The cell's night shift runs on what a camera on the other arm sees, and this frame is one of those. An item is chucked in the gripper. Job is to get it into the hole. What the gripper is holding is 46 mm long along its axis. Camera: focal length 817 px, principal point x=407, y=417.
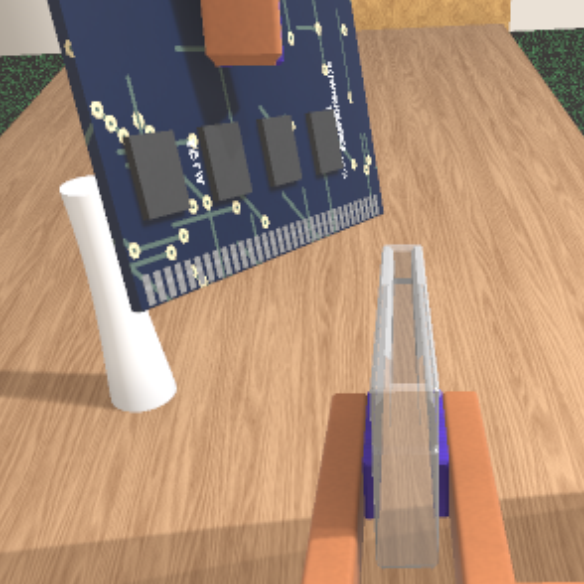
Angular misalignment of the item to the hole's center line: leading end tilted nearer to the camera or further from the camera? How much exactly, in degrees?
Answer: 4° nearer

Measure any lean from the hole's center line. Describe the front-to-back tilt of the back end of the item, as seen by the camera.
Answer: Leaning away from the camera

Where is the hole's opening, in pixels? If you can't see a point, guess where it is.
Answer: x=403, y=296

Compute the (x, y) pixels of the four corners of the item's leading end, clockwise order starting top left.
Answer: x=139, y=310, x=373, y=216, x=381, y=215, x=150, y=309

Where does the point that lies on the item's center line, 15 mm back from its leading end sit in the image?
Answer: x=266, y=150

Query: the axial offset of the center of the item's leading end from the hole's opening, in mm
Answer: 6

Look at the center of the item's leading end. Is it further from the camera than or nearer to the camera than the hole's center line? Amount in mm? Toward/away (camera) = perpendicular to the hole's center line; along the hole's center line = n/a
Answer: 5 mm further

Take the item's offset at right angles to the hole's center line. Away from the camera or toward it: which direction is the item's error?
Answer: Away from the camera.

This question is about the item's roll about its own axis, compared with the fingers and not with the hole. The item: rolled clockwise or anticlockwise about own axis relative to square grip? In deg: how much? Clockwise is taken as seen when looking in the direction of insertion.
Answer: 29° clockwise

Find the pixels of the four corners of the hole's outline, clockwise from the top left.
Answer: x=393, y=247, x=410, y=247, x=419, y=380, x=389, y=381

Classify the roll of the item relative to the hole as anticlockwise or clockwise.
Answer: Clockwise

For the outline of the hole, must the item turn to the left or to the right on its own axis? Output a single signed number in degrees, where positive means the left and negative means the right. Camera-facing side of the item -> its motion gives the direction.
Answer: -23

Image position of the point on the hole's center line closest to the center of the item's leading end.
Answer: x=402, y=256

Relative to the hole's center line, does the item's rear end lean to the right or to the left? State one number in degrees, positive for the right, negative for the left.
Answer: -7

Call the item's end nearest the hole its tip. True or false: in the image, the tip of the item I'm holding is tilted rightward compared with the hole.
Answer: True

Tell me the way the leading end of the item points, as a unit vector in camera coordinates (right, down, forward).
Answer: [0.15, 0.93, 0.35]

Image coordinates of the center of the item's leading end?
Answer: x=287, y=252
